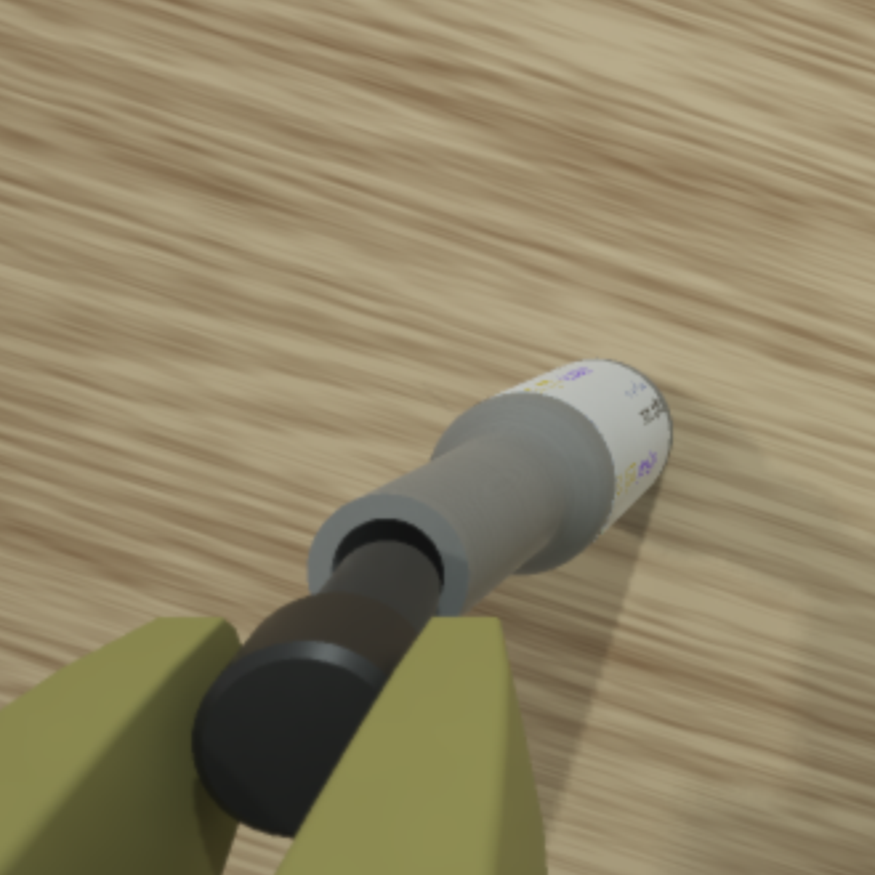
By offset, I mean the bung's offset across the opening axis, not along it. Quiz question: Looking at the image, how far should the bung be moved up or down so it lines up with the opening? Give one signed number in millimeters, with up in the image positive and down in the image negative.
+1.2 mm
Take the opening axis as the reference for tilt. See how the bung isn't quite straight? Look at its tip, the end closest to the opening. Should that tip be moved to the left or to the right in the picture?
Right
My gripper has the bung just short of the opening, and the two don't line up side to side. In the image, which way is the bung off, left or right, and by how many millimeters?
Right, 0.7 mm
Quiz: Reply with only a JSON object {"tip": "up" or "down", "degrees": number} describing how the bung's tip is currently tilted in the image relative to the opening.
{"tip": "up", "degrees": 2.7}
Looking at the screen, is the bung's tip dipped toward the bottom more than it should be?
No
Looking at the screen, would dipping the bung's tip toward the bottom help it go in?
Yes
